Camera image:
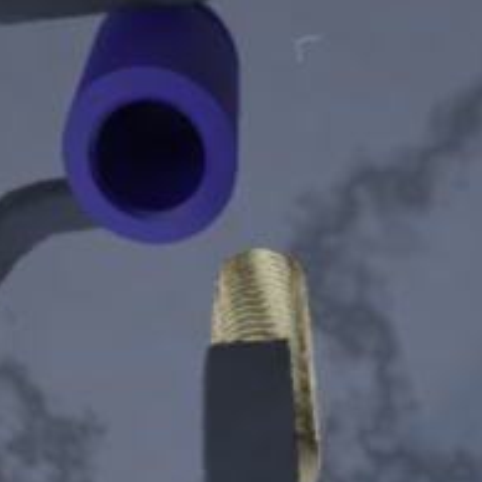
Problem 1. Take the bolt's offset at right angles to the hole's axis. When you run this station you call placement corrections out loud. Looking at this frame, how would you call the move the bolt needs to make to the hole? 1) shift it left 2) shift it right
1
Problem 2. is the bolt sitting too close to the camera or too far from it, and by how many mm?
too far from the camera, 8 mm
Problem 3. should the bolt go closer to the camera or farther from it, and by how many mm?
closer to the camera, 8 mm
